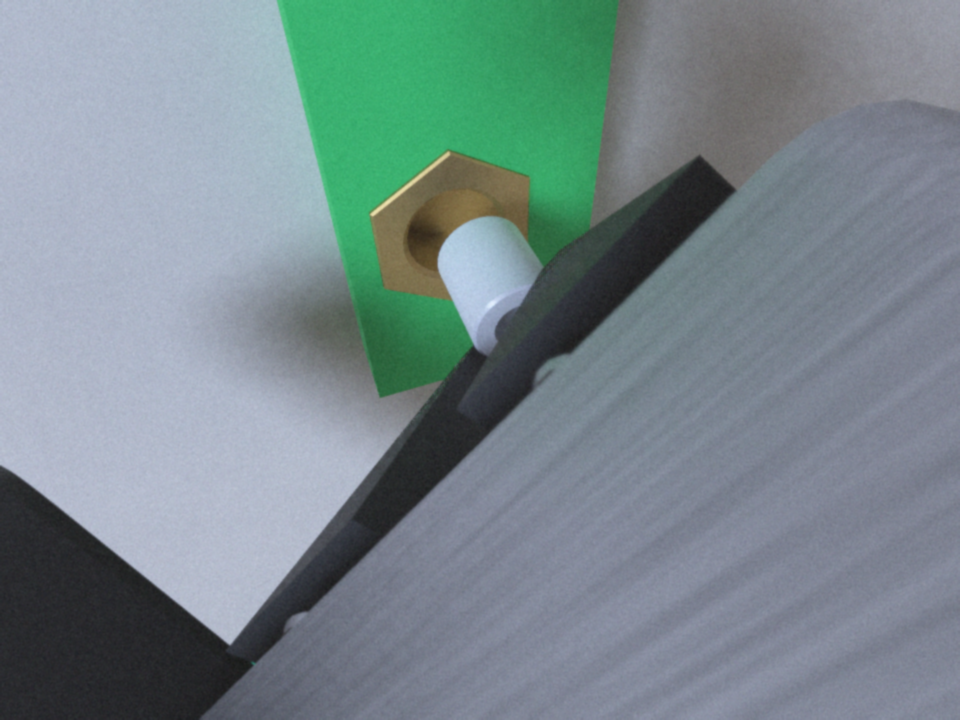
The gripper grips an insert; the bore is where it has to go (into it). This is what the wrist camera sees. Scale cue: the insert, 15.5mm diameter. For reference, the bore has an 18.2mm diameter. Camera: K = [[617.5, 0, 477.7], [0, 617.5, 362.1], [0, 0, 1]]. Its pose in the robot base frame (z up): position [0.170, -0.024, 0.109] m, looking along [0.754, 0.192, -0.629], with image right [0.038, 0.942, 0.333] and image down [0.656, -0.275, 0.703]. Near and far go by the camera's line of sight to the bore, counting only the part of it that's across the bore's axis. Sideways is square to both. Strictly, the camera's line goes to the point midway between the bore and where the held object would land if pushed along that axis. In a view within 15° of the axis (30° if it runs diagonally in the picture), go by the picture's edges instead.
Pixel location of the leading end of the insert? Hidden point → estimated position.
(480, 255)
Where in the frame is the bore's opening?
(455, 236)
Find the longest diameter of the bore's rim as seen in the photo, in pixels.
97 px
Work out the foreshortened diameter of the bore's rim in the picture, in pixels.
76 px
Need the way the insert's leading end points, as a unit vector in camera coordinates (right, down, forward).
[-0.33, -0.70, 0.63]
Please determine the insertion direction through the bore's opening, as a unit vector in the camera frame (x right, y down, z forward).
[-0.33, -0.70, 0.63]
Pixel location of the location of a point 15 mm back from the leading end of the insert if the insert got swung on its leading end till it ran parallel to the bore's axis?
(513, 311)
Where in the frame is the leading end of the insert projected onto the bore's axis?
(475, 272)
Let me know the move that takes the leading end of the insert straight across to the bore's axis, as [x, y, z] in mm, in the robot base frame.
[3.4, -1.2, 0.0]
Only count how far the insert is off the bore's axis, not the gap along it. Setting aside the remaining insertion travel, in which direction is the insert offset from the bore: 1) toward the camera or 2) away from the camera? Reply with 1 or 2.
1
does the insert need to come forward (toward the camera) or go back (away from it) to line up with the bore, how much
back, 2.8 mm
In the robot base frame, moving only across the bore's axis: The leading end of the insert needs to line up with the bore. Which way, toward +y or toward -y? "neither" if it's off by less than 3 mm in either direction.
neither
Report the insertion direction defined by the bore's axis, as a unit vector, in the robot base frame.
[0.00, 0.00, -1.00]
